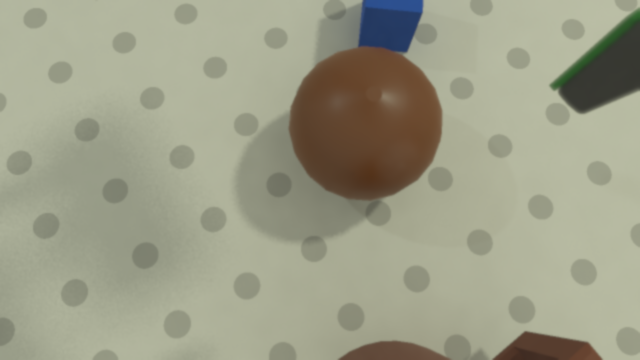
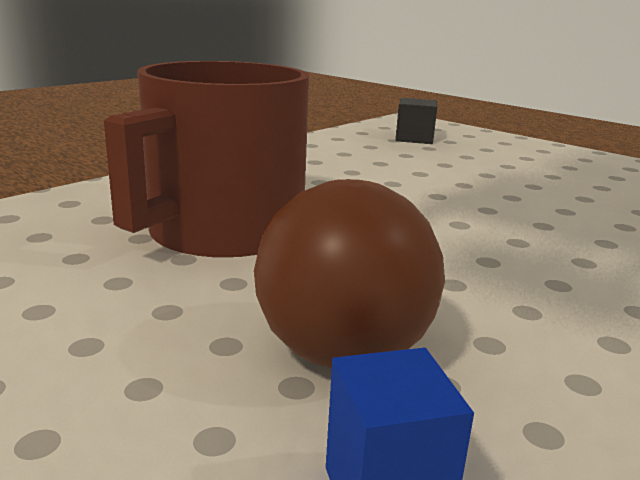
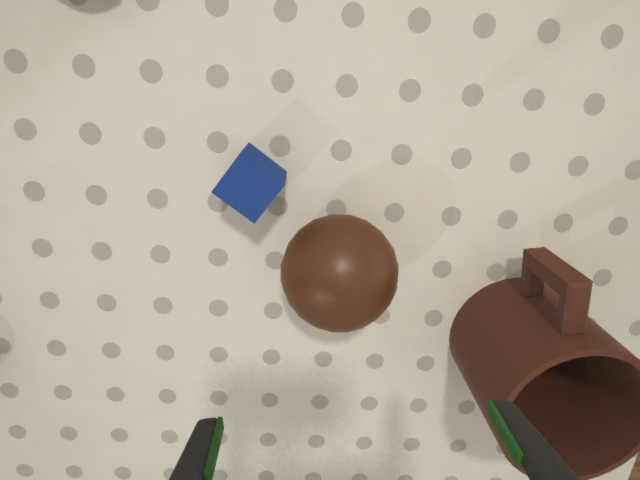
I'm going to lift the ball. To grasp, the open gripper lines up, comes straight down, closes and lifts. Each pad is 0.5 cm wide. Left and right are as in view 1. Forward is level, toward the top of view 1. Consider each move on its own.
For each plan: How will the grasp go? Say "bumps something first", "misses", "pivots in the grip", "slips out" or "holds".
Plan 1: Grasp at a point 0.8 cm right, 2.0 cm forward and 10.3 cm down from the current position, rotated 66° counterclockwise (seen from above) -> slips out
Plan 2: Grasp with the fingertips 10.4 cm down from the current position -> holds
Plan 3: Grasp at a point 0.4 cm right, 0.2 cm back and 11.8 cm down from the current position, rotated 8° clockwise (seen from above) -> holds
